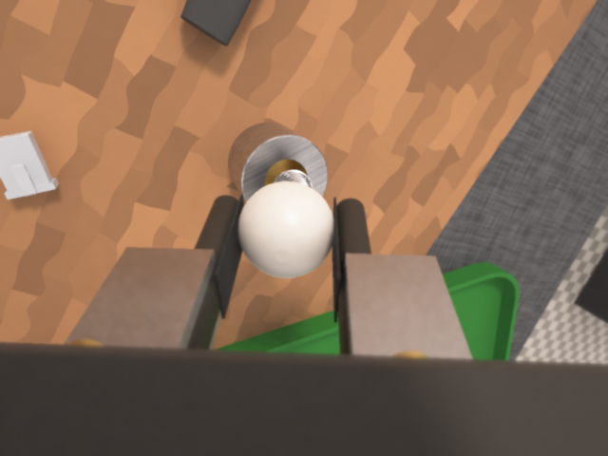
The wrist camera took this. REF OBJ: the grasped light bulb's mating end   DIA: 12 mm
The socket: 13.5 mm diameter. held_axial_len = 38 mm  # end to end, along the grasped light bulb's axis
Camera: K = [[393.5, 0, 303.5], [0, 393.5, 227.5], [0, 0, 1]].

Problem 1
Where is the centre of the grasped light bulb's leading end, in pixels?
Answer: (293, 187)
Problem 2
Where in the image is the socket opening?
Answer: (286, 181)
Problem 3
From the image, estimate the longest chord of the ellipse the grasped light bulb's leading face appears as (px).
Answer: 38 px
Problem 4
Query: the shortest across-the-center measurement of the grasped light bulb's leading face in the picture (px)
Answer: 35 px
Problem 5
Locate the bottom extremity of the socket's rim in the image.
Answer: (287, 202)
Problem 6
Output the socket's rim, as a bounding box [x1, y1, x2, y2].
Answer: [265, 159, 307, 202]
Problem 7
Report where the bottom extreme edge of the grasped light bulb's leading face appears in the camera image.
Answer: (293, 205)
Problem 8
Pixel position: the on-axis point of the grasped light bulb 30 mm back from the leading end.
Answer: (285, 237)
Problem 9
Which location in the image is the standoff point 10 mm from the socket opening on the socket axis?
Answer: (297, 191)
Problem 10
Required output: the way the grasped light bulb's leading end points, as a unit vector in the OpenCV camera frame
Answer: [0.04, -0.48, 0.88]
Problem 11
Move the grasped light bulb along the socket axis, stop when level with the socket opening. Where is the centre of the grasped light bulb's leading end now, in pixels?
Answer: (290, 185)
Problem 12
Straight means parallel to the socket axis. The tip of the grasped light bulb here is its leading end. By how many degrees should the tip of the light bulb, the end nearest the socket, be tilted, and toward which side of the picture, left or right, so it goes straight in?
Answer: 22° to the left
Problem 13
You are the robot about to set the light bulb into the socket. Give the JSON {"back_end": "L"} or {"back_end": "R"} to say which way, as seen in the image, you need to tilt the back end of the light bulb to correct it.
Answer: {"back_end": "R"}
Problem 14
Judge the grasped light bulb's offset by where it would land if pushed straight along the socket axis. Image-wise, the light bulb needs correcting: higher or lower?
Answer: Higher
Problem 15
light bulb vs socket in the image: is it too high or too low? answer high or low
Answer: low
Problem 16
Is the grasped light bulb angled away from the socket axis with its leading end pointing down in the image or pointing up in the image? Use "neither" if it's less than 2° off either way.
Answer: up
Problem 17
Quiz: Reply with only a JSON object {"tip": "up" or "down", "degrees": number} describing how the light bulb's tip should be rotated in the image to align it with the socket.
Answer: {"tip": "down", "degrees": 4}
